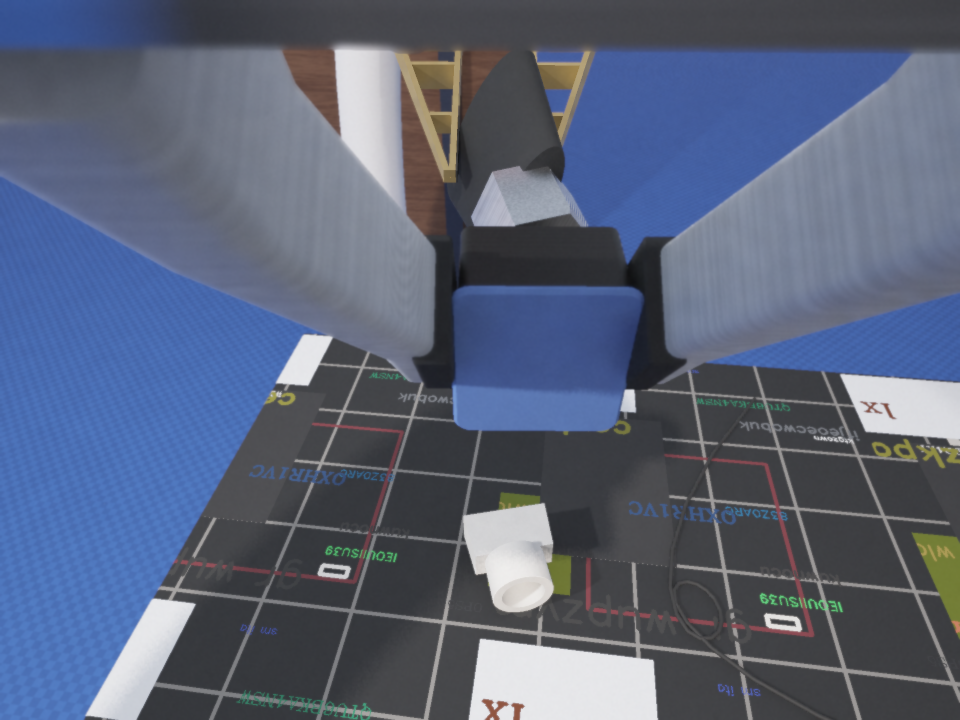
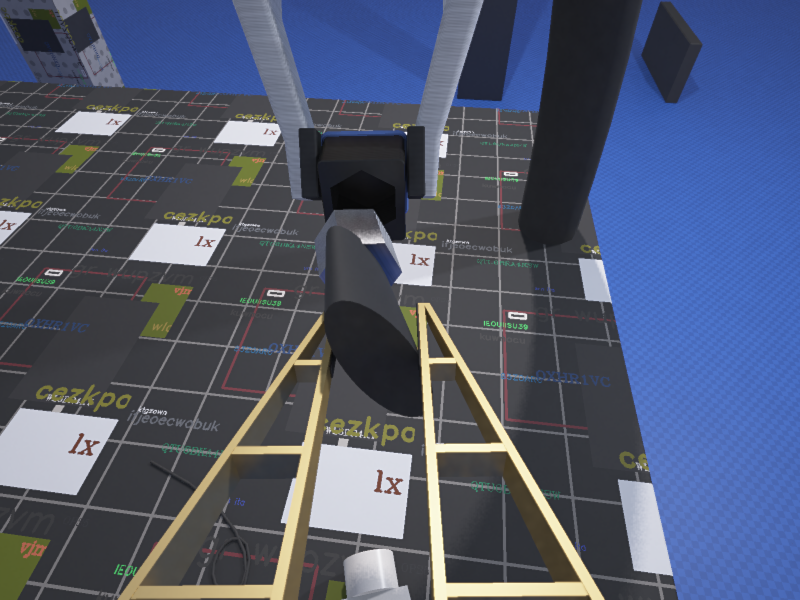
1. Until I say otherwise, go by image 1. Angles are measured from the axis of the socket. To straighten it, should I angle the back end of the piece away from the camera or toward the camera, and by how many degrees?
Away from the camera, 3.7 degrees
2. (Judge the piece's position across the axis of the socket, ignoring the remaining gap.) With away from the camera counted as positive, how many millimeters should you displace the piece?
-3.7 mm
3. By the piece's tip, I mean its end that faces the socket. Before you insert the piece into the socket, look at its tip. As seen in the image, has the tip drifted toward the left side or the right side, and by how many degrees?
The right side, 11.5 degrees
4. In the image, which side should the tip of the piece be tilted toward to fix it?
Left
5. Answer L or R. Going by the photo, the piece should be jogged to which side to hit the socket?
L
